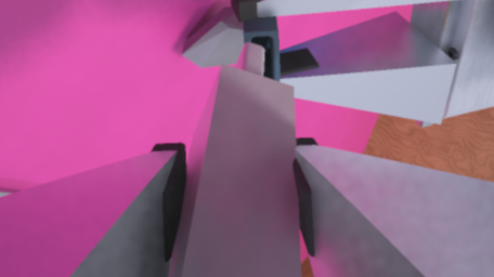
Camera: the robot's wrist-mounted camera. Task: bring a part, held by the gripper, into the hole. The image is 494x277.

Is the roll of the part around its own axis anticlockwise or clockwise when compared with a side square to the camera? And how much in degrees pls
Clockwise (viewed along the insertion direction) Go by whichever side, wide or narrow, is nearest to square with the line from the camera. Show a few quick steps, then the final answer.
Across its tip, its midline runs from (236,63) to (254,69)
Square to the camera, that would run from (235,65) to (255,67)
So it's rolled about 14° clockwise
=> Clockwise, 14°
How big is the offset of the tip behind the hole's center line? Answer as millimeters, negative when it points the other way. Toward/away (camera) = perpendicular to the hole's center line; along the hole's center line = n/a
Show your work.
Tip at (245,66), hole at (262,62)
Gap along the axis ≈ 6.3 mm
Pushed straight in, it lands at (245,54)
Its miss has a component of 8.5 px toward the viewer
Scale that way ≈ 2.31 px/mm
Offset = 8.5 / 2.31 = 3.7 mm
=> -3.7
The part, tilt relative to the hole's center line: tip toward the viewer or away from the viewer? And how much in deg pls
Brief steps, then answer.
If it were straight, the part would be seen about 40° from end-on
It's seen about 41° from end-on
Its tail end leans 41 - 40 = 1° away from the viewer, so its tip points toward the viewer
=> Toward, 1°
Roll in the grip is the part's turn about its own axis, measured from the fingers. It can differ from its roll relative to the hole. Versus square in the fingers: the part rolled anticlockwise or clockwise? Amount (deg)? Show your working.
Across its tip, its midline runs from (236,63) to (254,69)
Square in the fingers, that would run from (235,66) to (255,67)
So it's rolled about 20° clockwise
=> Clockwise, 20°
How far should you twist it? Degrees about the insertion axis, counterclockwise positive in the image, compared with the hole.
+22
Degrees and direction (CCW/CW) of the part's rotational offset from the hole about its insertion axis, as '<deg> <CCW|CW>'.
22 CW
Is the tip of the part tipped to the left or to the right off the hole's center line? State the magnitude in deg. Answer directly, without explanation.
Right, 5°
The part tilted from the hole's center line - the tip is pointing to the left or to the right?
Right
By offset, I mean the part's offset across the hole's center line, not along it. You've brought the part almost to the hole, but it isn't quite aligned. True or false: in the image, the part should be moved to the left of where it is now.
False
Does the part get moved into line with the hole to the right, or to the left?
right
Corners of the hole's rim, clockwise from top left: (250,37), (272,36), (273,84), (253,85)
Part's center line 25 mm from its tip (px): (238,126)
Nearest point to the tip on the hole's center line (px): (263,74)
